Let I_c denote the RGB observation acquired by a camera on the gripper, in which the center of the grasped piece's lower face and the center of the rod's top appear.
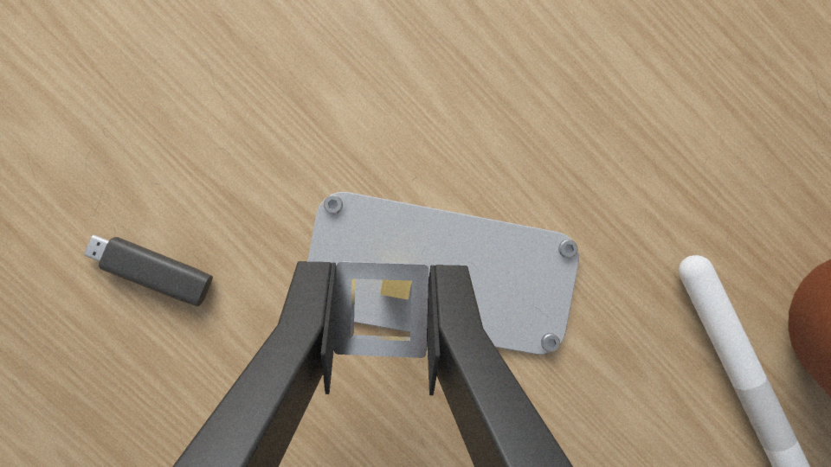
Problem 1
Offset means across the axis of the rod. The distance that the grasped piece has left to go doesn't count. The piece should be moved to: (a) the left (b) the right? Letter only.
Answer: b
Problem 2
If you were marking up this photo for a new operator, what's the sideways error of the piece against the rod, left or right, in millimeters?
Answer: Left, 4.6 mm
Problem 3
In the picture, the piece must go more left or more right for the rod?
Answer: More right
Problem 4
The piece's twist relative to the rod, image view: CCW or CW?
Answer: CCW
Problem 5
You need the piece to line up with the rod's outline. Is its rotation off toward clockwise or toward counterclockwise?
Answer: It's off toward counterclockwise.
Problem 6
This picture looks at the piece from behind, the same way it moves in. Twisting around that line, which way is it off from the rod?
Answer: Counterclockwise.
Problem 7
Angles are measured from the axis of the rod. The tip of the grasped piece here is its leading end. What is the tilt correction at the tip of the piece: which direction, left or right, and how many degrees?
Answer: Left, 6°
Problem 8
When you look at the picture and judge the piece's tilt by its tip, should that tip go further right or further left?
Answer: The tip should go further left.
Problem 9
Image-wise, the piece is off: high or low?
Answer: Low
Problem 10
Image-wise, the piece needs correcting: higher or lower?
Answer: Higher
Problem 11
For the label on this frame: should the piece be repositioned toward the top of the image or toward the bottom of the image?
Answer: Top
